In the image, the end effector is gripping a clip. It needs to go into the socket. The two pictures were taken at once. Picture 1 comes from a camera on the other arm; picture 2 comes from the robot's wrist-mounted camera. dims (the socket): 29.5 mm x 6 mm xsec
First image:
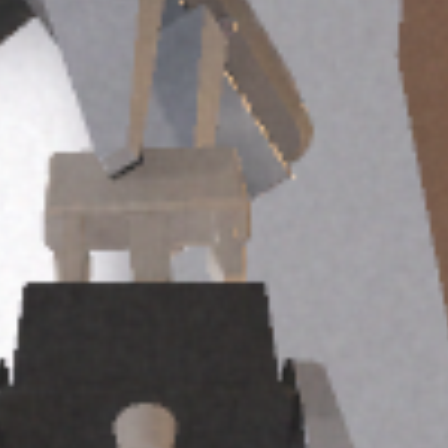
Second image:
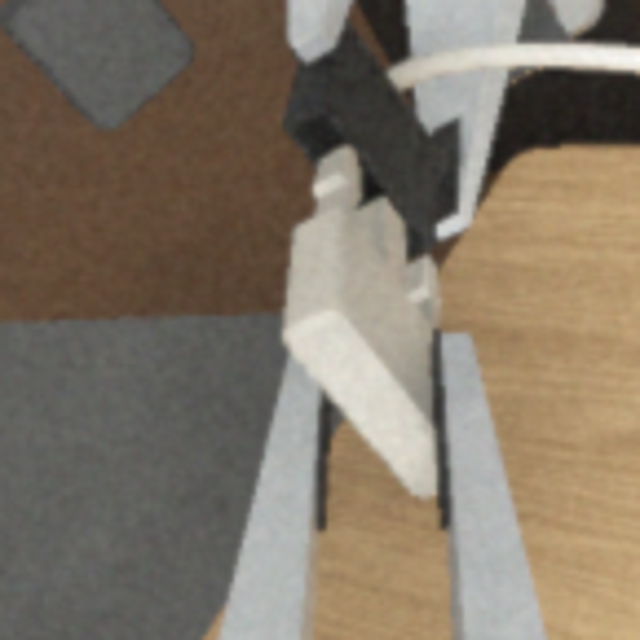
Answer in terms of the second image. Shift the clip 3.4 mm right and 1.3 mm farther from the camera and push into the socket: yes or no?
No. That move goes the wrong way. Swing the clip's tail end 3.8° left and 5.2° farther from the camera, pivoting on its leading end. Shift the clip 3.4 mm left and 1.3 mm farther from the camera. Then guide it straight in.
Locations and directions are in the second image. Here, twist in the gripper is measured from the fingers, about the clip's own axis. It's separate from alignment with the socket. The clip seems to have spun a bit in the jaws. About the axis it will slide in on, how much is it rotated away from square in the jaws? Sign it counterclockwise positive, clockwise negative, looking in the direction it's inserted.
31.1°
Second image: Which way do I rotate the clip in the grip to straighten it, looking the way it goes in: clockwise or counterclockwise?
clockwise
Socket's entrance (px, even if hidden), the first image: (144, 306)
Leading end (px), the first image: (152, 294)
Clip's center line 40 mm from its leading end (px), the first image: (143, 178)
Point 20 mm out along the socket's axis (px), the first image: (144, 226)
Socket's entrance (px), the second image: (361, 189)
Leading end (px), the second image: (380, 216)
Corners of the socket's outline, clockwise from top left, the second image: (290, 128), (323, 111), (427, 246), (395, 260)
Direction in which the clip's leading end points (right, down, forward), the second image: [-0.01, -0.60, 0.80]
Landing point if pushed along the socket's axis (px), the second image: (383, 186)
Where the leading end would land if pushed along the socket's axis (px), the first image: (152, 327)
